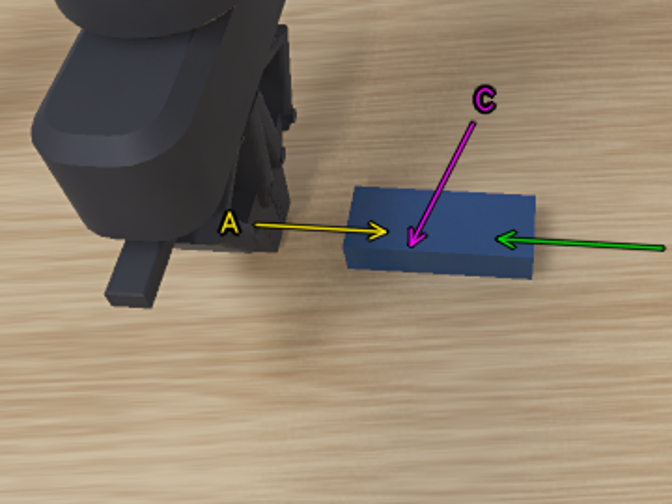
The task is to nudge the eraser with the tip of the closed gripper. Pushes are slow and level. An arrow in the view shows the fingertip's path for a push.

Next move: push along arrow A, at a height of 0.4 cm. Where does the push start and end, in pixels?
From (255, 224) to (385, 231)

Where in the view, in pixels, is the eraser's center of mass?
(441, 232)

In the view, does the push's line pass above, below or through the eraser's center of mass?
Through it

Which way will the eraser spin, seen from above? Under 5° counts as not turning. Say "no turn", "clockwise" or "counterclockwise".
no turn
